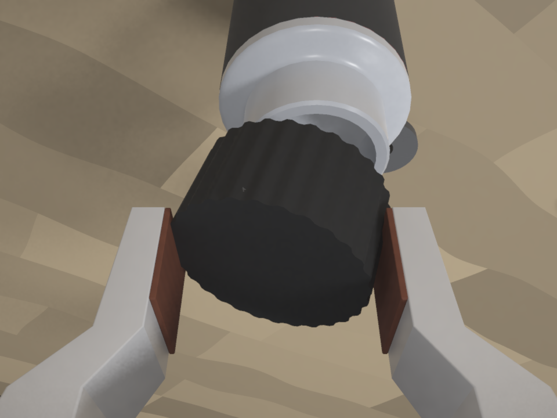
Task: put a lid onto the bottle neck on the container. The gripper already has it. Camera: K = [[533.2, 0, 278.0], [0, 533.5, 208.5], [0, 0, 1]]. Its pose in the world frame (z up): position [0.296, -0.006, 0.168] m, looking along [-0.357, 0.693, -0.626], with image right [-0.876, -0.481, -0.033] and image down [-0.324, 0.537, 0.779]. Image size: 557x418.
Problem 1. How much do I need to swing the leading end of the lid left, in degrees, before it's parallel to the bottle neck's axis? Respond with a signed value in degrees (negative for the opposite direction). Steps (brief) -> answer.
Leading end at [295, 192]
20 mm back along its center line: [267, 266]
If it were straight, that would be at [294, 271]
The difference has a component of 26.6 px left
At about 5.15 px/mm, that's 26.6 / 5.15 = 5.2 mm
Its rear end leans asin(5.2 / 20) = 15° that way, so its leading end points right
Final answer: 15
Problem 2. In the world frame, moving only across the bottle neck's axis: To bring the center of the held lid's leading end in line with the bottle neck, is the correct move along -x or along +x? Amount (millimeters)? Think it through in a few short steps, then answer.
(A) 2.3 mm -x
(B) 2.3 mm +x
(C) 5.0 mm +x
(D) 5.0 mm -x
Move right ≈ 4.2 mm, along [-0.86, -0.51, 0.00]
Move farther from the camera ≈ 2.7 mm, along [-0.51, 0.86, 0.00]
x: 4.2 × -0.86 + 2.7 × -0.51 = -5.0 mm
Final answer: D
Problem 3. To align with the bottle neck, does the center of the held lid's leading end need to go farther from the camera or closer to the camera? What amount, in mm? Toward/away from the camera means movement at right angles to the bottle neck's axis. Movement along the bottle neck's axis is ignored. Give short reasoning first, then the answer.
Leading end at [295, 192], bottle neck at [314, 160]
Gap along the axis ≈ 12.3 mm
Pushed straight on, it lands at [296, 152]
Its miss has a component of 8.1 px closer to the camera
Scale that way ≈ 3.01 px/mm
Offset = 8.1 / 3.01 = 2.7 mm
Final answer: farther, 2.7 mm
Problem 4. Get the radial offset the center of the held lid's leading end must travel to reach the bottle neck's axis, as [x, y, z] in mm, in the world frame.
[-5.0, 0.2, 0.0]
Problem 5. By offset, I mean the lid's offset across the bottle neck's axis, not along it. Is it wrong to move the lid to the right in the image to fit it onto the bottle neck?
No
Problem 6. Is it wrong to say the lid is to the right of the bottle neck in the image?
Yes
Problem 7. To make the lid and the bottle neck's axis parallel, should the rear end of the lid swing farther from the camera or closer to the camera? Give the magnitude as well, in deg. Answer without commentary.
farther, 1°
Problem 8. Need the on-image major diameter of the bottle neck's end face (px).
143 px
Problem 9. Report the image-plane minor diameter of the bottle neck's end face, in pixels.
100 px
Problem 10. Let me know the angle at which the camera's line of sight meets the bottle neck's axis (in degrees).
46°
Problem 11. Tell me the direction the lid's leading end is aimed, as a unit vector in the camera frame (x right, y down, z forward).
[0.29, -0.74, 0.61]
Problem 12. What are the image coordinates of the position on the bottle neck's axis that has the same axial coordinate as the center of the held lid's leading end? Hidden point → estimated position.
[315, 200]
